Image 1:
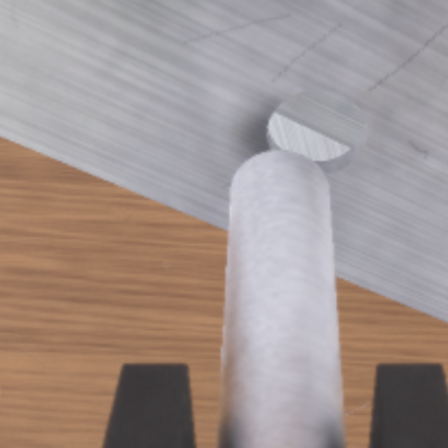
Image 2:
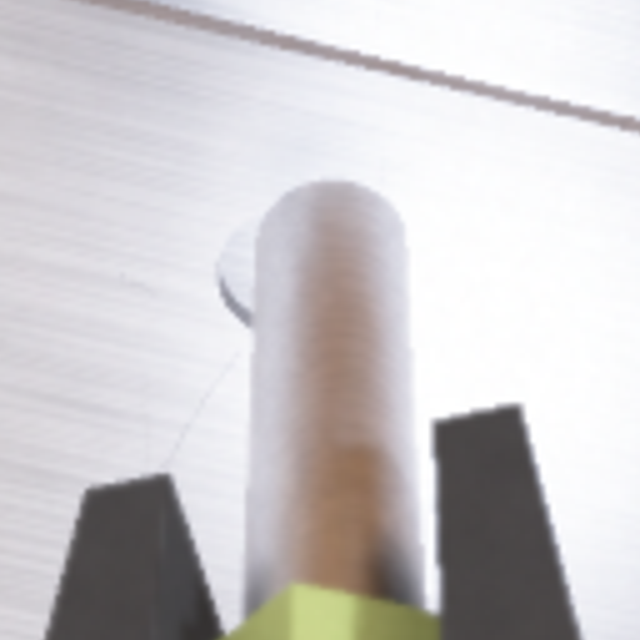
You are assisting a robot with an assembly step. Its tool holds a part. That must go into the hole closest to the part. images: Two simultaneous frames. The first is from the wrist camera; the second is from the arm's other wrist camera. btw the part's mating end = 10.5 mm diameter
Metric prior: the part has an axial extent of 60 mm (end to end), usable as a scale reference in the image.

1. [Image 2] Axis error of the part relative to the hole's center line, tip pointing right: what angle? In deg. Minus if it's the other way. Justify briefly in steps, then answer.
Tip at (331,246)
30 mm back along its center line: (333,520)
If it were straight, that would be at (327,491)
The difference has a component of 7.2 px right
At about 16.9 px/mm, that's 7.2 / 16.9 = 0.4 mm
Its back end leans asin(0.4 / 30) = 1° that way, so its tip points left
Answer: -1
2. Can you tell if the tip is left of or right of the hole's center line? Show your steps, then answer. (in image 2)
Tip at (331,246), hole at (291,275)
Gap along the axis ≈ 4.9 mm
Pushed straight in, it lands at (332,212)
Its miss has a component of 38.7 px right
Scale that way ≈ 14.06 px/mm
Offset = 38.7 / 14.06 = 2.8 mm
Answer: right
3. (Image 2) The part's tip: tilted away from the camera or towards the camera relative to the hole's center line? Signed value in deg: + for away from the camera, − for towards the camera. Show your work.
Tip at (331,246)
30 mm back along its center line: (333,520)
If it were straight, that would be at (327,491)
The difference has a component of 29.5 px away from the camera
At about 14.06 px/mm, that's 29.5 / 14.06 = 2.1 mm
Its back end leans asin(2.1 / 30) = 4° that way, so its tip points towards the camera
Answer: -4
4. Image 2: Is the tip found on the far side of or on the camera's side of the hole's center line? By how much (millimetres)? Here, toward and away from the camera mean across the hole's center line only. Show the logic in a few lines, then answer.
Image 2: tip at (331,246), hole at (291,275)
Image 1: tip at (280,193), hole at (317,134)
Let g be the gap along the axis, d the offset away from image 2's camera, and s the offset to the right in image 2
s ≈ 2.8 mm
In image 2 it looks -2.1 mm out along the axis: 0.48 g + 0.88 d - 0.01 s = -2.1
In image 1 it looks 6.0 mm out along the axis: 0.56 g - 0.78 d - 0.26 s = 6.0
Solving: g = 5.0 mm, d = -5.1 mm
Answer: 5.1 mm to the camera's side
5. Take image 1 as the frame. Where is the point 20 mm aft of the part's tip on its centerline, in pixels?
(280,312)
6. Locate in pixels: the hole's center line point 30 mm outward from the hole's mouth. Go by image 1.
(324,330)
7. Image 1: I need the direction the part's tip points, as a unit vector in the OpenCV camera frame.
[0.00, -0.70, 0.71]
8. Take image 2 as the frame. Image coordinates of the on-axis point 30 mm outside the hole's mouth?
(281,513)
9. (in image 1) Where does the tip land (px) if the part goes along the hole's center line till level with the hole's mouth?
(280,166)
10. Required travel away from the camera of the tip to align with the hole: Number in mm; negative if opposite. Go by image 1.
-4.0
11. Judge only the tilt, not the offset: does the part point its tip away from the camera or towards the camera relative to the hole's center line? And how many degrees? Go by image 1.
4 degrees away
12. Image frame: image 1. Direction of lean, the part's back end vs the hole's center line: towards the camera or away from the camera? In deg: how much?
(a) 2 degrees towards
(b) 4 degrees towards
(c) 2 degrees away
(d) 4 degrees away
b
